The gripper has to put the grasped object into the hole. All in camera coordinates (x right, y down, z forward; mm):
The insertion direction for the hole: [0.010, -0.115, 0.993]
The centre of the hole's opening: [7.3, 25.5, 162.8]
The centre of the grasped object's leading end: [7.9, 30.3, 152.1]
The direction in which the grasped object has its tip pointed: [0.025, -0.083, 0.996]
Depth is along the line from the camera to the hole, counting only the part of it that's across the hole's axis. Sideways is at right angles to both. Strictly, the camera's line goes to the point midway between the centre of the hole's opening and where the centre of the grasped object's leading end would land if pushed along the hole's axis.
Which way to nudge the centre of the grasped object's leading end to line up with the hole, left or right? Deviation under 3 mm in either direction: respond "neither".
neither
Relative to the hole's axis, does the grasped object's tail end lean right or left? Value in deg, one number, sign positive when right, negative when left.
-1
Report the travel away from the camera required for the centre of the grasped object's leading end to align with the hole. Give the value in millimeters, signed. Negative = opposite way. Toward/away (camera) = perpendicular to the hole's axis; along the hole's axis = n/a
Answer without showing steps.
-4
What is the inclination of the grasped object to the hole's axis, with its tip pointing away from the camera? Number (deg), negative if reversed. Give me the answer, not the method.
2
